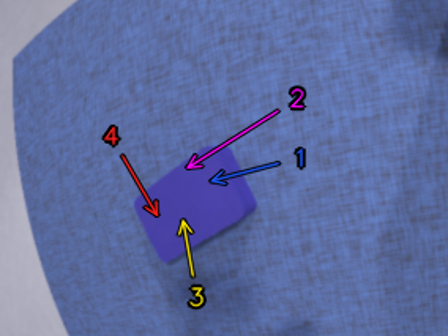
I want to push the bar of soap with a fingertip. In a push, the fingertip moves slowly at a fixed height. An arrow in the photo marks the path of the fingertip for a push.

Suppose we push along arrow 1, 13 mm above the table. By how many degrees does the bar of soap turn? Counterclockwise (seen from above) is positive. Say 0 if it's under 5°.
8
